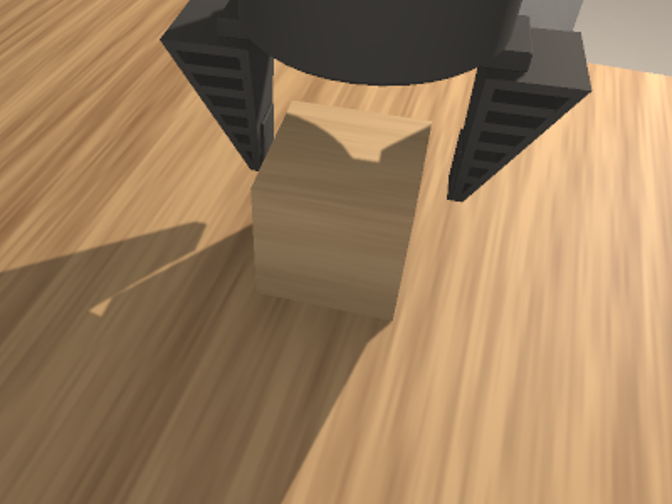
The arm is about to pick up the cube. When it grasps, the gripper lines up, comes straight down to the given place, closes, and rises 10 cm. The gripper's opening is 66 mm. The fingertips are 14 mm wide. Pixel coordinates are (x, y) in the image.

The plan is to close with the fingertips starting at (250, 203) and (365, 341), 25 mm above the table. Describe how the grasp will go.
A finger hits the cube on the way in.
